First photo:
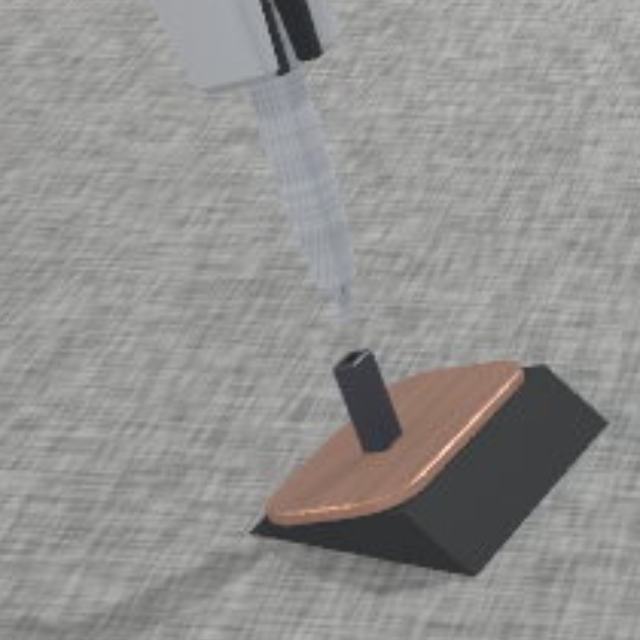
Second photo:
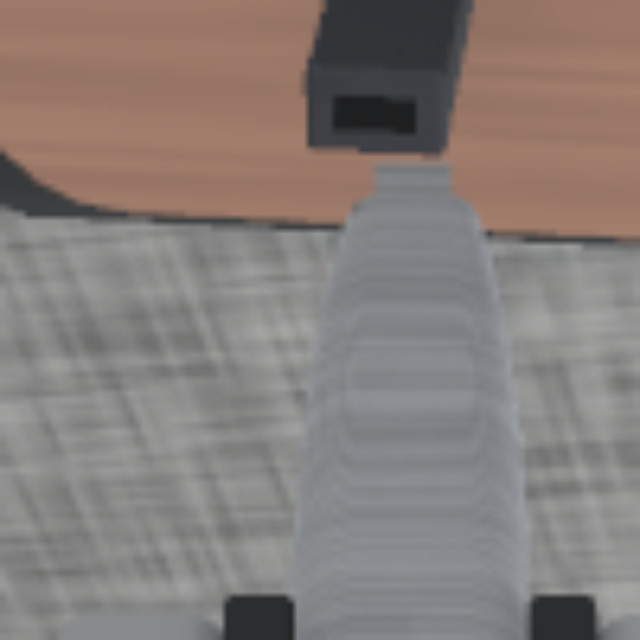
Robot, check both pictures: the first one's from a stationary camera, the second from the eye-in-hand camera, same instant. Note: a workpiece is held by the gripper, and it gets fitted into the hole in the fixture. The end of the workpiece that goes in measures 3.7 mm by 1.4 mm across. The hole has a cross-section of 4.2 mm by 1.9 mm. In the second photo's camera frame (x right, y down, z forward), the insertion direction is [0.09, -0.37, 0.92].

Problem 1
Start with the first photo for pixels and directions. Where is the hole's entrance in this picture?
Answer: (351, 357)

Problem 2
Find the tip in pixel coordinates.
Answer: (351, 325)

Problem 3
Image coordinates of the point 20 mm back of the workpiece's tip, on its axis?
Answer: (316, 214)

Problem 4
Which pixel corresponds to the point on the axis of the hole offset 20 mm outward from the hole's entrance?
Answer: (311, 251)

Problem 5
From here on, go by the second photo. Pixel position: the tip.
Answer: (412, 176)

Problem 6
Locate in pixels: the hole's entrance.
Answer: (374, 114)

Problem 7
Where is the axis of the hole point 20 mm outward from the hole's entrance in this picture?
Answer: (325, 323)

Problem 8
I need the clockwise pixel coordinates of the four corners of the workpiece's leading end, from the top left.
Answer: (374, 163), (451, 163), (451, 189), (374, 189)

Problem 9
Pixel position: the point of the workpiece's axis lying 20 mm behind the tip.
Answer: (411, 400)

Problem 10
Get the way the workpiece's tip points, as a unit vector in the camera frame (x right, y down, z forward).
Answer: [0.00, -0.38, 0.93]

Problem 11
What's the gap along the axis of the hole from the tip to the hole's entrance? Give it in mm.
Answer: 4.9 mm

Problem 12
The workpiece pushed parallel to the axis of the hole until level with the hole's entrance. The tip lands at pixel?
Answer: (422, 128)

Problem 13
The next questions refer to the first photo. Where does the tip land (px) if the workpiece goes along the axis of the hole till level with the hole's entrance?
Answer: (360, 351)

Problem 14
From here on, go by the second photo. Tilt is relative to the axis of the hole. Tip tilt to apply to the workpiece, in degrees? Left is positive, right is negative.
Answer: -5°

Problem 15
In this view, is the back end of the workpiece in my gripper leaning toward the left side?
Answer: No

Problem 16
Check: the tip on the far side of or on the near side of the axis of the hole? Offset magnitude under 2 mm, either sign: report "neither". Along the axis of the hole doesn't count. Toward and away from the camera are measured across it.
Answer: neither

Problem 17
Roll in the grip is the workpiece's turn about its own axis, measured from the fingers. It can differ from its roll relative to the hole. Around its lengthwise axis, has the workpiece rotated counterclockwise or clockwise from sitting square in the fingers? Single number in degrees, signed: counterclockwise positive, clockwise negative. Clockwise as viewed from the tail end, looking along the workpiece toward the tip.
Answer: 0

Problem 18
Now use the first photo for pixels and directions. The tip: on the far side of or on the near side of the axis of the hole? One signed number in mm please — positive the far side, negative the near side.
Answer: 1.6
